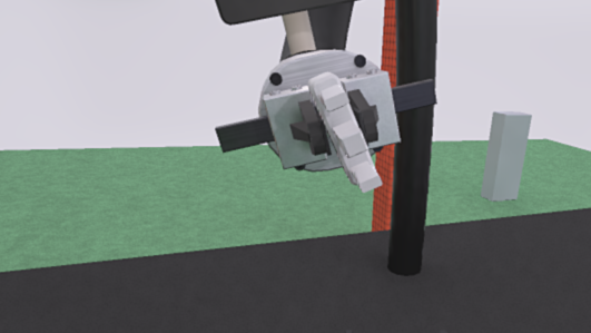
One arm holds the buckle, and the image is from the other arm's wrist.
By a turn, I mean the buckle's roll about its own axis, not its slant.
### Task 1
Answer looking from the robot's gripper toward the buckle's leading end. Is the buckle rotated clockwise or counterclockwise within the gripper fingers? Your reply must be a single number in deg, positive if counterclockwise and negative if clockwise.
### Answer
-10.1
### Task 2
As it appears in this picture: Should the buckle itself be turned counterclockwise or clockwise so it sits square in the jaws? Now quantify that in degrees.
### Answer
Clockwise, 10.1 deg
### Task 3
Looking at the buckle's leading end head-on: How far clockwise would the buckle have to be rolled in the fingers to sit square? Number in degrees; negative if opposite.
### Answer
+10.1
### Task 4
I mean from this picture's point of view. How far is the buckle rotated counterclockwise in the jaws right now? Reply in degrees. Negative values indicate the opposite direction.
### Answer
+10.1
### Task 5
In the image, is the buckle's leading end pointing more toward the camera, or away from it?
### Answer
Toward
